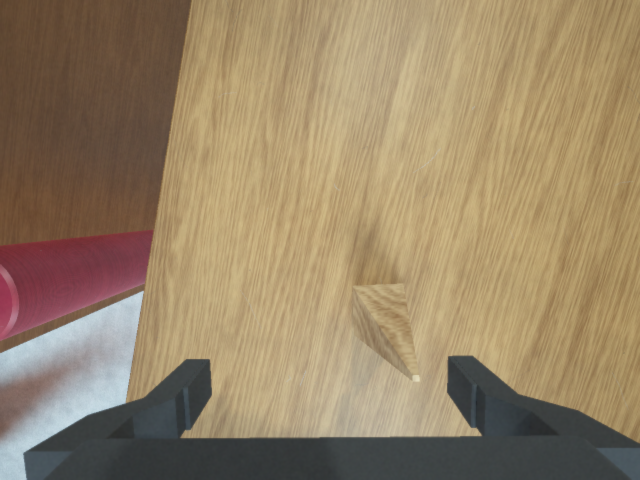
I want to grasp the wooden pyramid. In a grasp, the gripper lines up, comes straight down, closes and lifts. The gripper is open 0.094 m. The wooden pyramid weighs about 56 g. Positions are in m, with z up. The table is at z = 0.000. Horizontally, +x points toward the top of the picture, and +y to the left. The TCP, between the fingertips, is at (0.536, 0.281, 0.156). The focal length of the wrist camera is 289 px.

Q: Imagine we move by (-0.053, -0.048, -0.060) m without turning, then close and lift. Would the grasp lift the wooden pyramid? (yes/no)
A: no

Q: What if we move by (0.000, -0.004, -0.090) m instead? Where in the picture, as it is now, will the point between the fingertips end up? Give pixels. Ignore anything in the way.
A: (333, 304)

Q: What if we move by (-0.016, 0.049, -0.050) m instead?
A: (243, 353)
